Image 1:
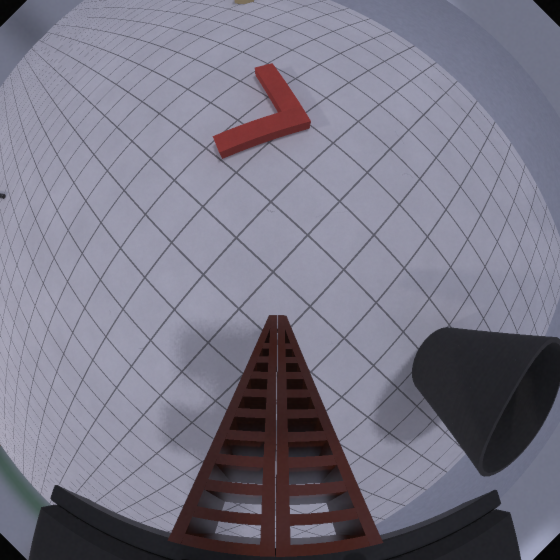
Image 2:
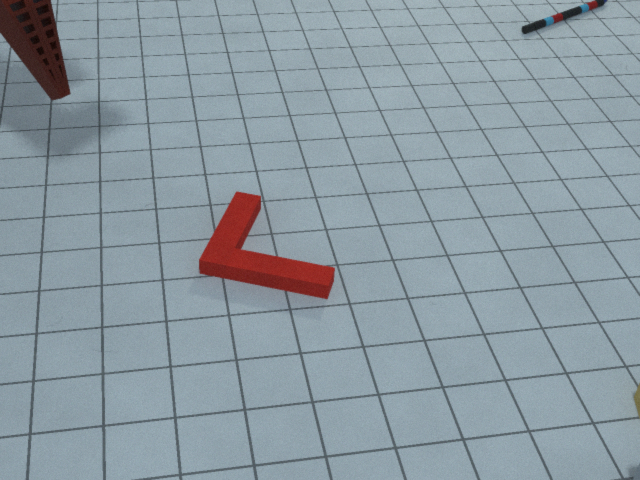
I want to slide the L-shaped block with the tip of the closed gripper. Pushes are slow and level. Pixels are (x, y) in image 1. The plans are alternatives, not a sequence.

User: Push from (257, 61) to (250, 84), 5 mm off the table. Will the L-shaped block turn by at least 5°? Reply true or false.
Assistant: true

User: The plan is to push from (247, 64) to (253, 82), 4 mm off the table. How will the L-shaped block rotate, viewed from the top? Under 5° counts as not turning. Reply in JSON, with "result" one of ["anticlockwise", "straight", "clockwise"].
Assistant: {"result": "straight"}

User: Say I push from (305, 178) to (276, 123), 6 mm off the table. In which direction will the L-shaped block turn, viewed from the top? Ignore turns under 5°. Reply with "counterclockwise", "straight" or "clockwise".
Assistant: straight

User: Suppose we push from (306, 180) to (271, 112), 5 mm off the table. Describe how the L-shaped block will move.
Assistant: It slides along with almost no turn.
